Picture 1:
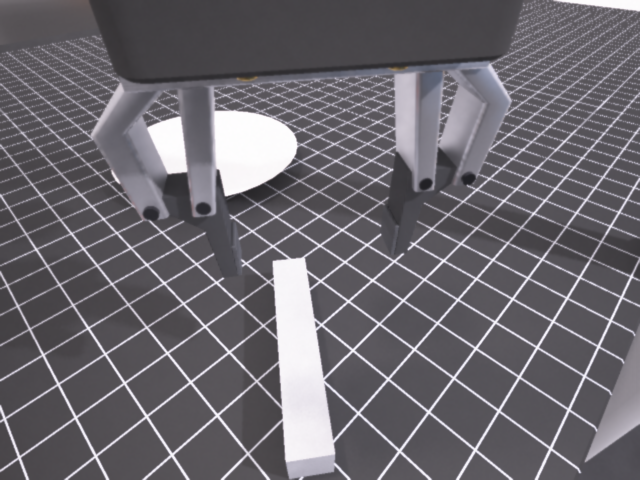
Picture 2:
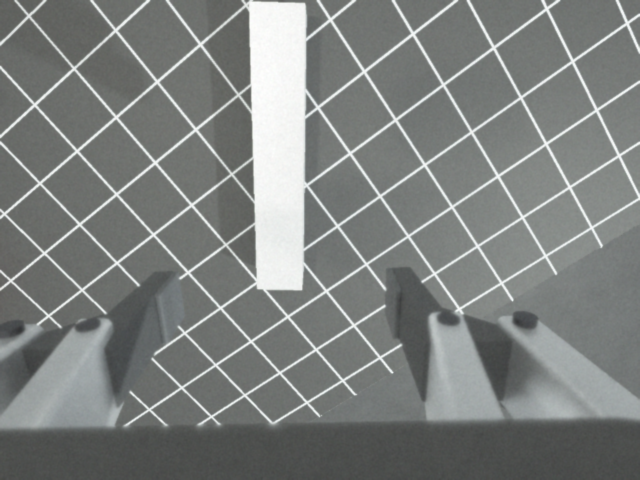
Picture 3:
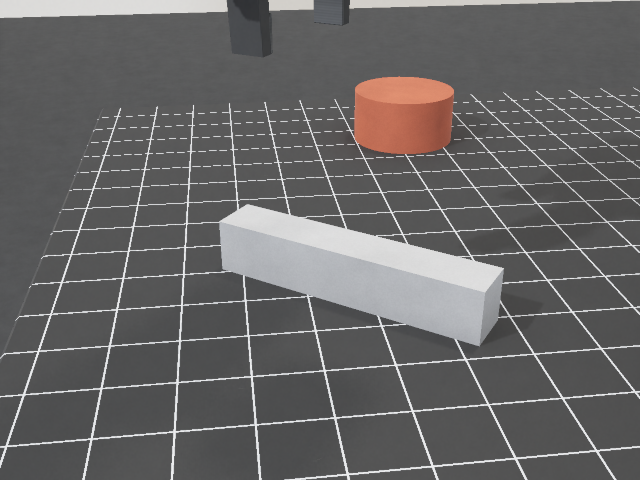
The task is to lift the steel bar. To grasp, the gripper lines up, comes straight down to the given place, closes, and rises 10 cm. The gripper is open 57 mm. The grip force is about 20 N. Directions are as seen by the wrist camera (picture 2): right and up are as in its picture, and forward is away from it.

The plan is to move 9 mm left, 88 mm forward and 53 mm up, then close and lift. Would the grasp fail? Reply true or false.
false

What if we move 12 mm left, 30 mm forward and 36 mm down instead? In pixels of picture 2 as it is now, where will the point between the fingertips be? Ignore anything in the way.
(256, 382)
